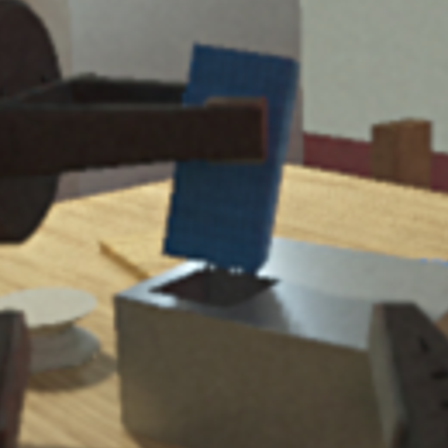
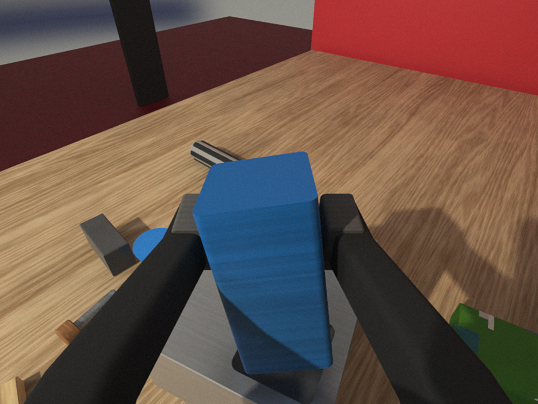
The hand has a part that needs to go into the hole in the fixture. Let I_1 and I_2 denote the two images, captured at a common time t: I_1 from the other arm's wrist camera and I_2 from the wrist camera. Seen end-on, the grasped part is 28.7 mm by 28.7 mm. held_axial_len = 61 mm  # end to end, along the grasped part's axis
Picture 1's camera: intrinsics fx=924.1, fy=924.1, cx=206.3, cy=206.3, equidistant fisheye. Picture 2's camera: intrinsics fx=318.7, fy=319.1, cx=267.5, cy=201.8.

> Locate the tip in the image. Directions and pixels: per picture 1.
(216, 258)
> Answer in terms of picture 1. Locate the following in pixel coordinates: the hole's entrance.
(215, 285)
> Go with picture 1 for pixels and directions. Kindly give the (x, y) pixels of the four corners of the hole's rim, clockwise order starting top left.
(143, 291), (204, 264), (286, 279), (228, 309)
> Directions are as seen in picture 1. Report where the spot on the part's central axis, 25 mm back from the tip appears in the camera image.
(229, 174)
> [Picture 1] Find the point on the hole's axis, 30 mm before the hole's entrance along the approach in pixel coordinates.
(212, 187)
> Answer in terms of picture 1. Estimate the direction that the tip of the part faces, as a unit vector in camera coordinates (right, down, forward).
[-0.16, 0.98, 0.11]
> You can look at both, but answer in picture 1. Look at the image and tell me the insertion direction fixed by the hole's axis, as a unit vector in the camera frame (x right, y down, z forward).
[0.03, 0.97, 0.24]
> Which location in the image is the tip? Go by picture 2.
(286, 332)
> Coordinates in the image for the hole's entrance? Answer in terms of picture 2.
(285, 345)
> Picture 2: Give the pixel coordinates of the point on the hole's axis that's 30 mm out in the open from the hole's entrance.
(288, 299)
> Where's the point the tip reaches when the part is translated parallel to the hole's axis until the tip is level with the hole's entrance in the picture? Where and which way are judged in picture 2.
(285, 344)
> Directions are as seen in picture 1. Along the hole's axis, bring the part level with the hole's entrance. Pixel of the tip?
(217, 286)
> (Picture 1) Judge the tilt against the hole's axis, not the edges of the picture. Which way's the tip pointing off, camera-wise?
Toward the camera.
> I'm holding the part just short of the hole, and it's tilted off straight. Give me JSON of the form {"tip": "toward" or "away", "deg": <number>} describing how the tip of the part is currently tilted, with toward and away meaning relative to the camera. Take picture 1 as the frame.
{"tip": "toward", "deg": 7}
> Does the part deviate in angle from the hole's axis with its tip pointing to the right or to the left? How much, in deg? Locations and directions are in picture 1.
11° left
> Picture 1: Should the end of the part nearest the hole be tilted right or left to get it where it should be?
right
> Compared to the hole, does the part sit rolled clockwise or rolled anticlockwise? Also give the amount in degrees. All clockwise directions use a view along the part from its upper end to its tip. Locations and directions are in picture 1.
25° anticlockwise
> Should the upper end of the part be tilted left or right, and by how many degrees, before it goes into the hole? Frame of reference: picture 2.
Right, 10 degrees
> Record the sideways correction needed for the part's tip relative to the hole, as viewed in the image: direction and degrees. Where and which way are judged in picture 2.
Left, 10°
